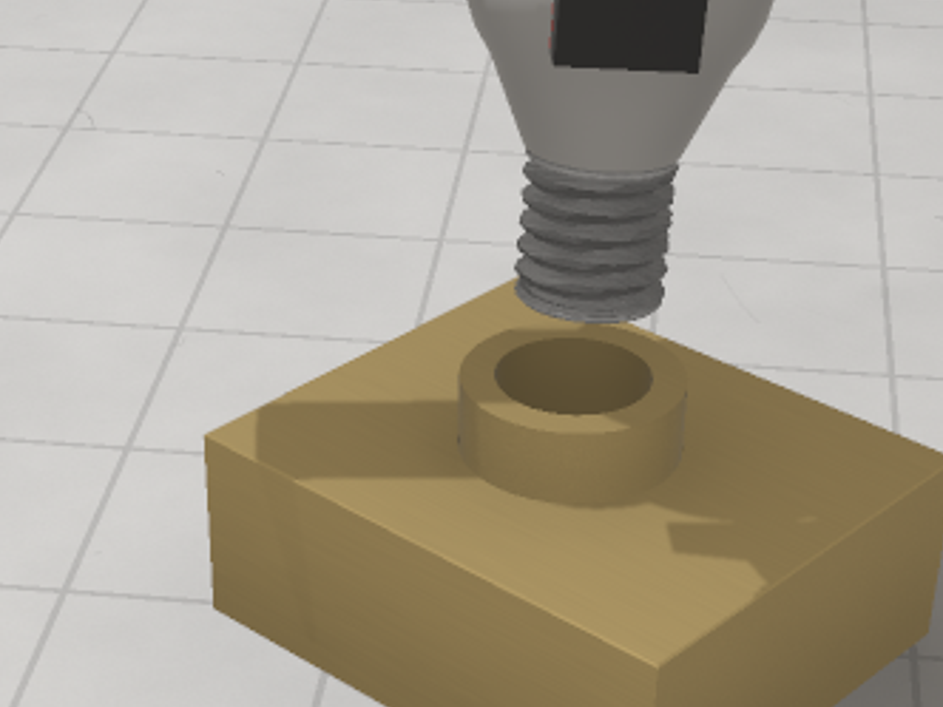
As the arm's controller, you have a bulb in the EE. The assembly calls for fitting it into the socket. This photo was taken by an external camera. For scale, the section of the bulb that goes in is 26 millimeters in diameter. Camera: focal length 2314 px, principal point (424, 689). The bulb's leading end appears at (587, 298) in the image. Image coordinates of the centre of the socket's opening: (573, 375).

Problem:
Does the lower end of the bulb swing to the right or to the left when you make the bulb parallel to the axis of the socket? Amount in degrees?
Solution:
right, 2 deg
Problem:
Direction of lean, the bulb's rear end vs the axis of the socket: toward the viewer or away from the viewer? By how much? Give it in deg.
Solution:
away, 7 deg
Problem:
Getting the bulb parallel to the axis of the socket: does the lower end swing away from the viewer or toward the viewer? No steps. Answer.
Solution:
away
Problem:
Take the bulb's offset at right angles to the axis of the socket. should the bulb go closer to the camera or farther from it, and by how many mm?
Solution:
closer to the camera, 3.4 mm
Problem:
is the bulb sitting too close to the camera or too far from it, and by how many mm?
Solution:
too far from the camera, 3.4 mm
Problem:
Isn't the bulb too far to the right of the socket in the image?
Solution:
Yes
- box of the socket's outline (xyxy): [494, 337, 652, 415]
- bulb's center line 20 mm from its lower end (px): (599, 183)
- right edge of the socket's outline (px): (652, 379)
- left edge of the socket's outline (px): (494, 371)
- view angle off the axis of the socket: 61 deg
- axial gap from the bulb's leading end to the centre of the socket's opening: 13.0 mm
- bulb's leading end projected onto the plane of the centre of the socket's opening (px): (584, 366)
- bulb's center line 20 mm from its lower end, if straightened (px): (594, 188)
